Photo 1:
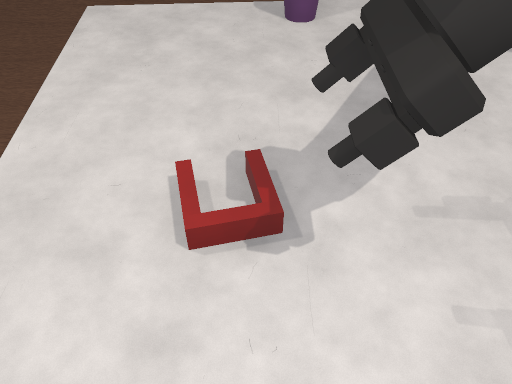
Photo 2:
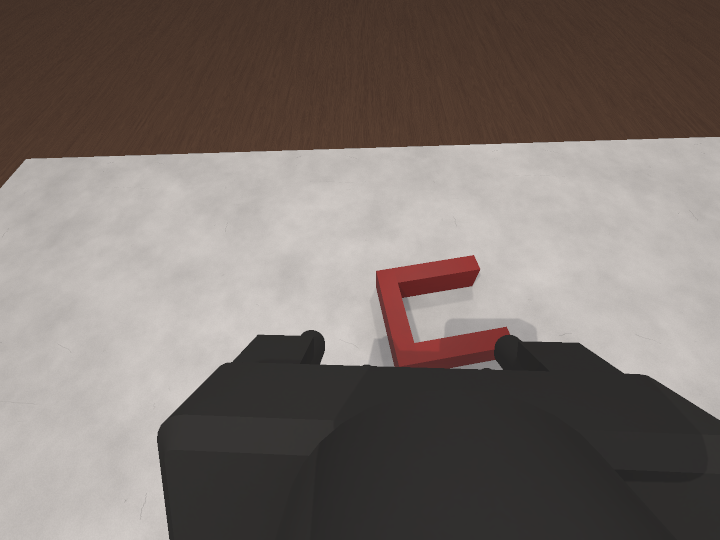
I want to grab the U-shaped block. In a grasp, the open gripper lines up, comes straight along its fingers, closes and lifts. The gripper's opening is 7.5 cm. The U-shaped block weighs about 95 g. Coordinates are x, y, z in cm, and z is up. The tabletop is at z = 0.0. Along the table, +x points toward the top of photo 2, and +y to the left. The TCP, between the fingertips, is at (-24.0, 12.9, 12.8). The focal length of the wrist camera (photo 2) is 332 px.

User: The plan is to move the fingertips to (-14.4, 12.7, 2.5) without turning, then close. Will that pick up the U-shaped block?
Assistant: Yes
